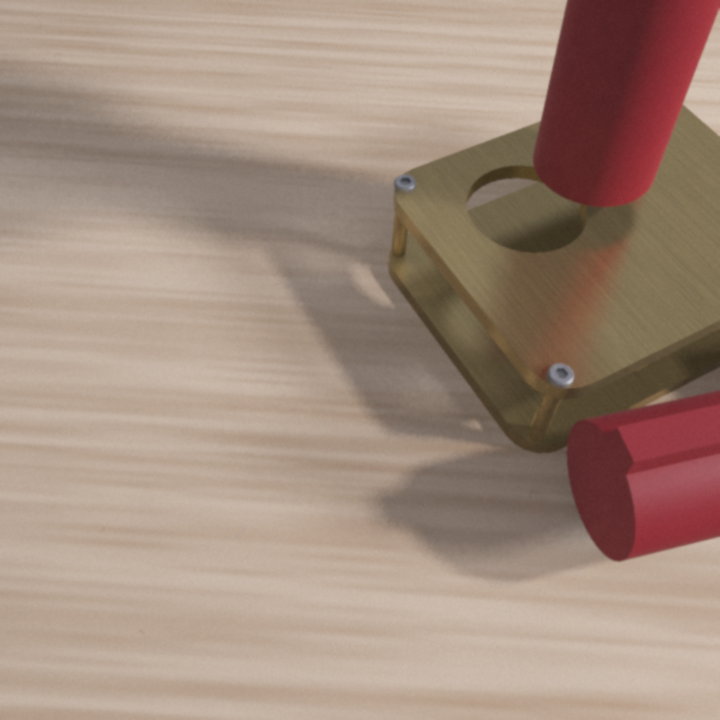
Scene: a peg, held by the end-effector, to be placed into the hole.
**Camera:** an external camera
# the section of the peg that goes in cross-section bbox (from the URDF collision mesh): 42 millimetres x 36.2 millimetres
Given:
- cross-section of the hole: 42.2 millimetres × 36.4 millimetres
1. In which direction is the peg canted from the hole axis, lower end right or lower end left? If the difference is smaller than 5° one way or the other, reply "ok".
ok
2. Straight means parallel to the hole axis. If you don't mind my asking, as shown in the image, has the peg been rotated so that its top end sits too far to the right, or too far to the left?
Its top end sits 2° too far to the left.
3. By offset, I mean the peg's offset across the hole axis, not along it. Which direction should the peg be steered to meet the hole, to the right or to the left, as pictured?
It should be steered to the left.
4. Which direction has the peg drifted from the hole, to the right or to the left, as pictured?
It has drifted to the right.
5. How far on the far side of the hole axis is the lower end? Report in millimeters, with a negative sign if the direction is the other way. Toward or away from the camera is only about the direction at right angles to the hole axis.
15
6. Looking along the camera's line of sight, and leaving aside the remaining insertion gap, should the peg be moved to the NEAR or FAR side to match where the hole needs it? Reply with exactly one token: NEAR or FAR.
NEAR
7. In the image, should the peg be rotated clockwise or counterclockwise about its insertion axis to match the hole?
clockwise
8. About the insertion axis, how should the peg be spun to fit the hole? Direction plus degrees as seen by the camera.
CW 3°
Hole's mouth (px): [526, 207]
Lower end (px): [593, 163]
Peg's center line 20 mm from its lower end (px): [609, 109]
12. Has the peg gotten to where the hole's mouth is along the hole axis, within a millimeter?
No
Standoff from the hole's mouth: 9 mm
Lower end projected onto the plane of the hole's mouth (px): [586, 185]
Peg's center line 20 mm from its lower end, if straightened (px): [611, 109]
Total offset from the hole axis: 22 mm
